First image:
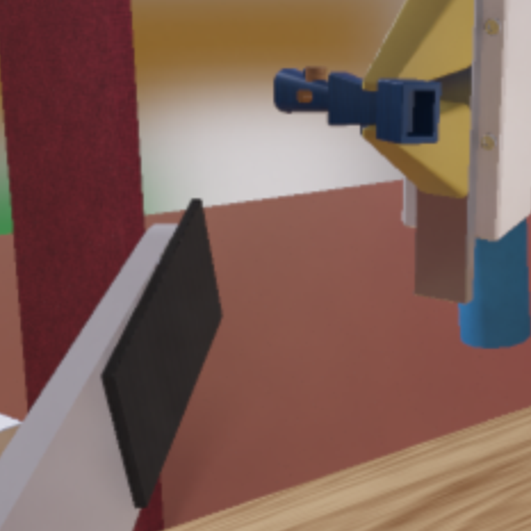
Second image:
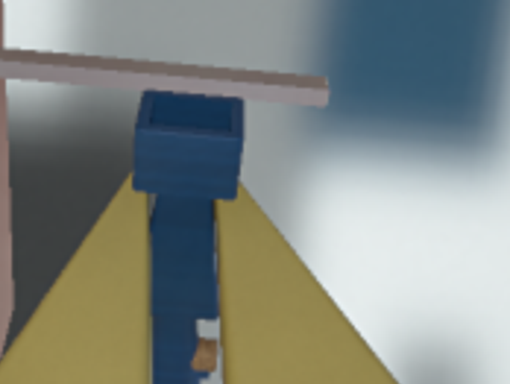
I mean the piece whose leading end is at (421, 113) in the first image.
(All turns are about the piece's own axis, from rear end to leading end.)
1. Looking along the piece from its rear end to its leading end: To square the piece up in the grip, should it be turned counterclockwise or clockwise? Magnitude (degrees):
Clockwise, 5.1°
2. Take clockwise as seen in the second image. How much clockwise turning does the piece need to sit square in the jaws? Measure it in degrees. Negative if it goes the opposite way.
-5.1
